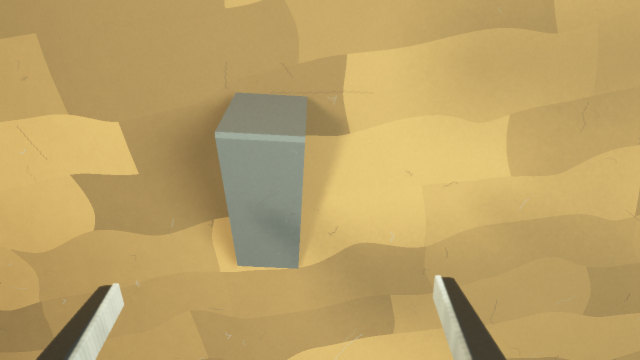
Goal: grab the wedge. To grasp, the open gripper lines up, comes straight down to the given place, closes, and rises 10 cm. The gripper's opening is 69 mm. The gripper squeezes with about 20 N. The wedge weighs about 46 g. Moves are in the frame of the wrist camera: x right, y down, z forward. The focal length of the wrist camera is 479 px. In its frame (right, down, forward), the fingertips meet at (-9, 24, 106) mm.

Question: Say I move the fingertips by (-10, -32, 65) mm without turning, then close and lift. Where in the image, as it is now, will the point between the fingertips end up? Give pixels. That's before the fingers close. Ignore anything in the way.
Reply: (266, 159)

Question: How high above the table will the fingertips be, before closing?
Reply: 23 mm

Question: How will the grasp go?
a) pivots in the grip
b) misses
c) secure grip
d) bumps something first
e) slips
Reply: c

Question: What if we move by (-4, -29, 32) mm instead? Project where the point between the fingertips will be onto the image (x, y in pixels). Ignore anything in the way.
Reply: (271, 162)

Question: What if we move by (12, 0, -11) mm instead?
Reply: (335, 302)
